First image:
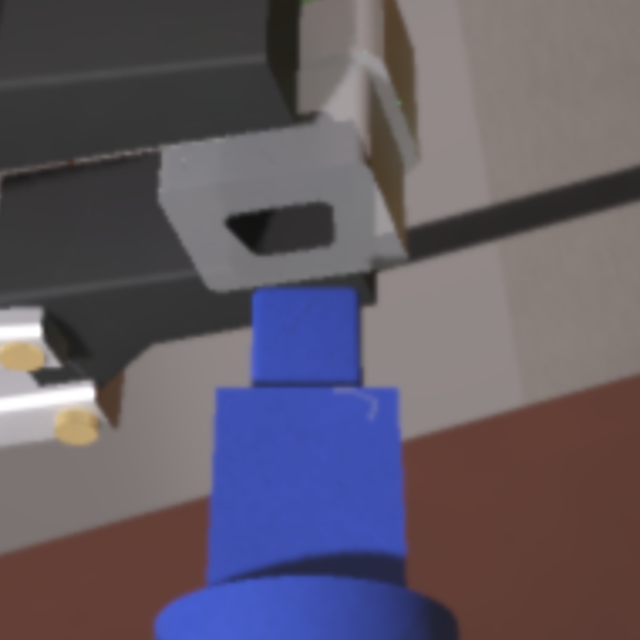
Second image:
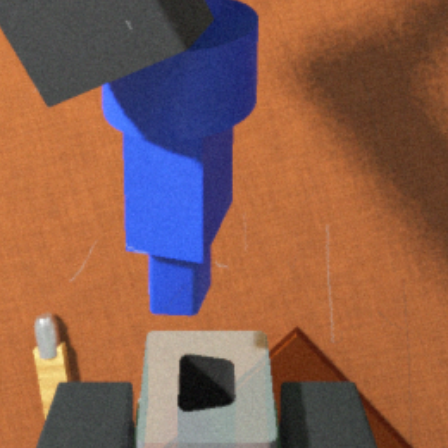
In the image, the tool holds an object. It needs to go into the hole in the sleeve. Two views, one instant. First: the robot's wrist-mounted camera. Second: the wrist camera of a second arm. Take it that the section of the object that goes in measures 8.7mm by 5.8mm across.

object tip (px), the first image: [307, 306]
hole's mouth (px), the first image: [285, 230]
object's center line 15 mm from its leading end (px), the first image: [307, 481]
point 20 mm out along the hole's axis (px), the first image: [279, 443]
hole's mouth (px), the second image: [206, 381]
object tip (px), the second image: [182, 296]
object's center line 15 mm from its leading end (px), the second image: [181, 185]
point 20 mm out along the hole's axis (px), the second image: [206, 237]
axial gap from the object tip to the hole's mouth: 0.010 m
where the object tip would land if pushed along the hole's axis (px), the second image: [182, 364]
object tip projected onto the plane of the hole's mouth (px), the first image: [308, 205]
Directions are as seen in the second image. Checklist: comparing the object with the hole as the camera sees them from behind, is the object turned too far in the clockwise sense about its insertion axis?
Yes
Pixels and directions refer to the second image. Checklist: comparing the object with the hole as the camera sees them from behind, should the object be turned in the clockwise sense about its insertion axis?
No
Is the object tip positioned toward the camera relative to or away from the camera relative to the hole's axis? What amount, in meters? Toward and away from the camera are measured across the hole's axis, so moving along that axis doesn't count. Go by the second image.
away, 0.003 m
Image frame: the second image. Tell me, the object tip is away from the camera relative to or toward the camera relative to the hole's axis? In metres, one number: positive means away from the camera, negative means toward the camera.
0.003
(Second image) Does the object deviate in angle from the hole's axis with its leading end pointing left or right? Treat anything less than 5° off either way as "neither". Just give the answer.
neither
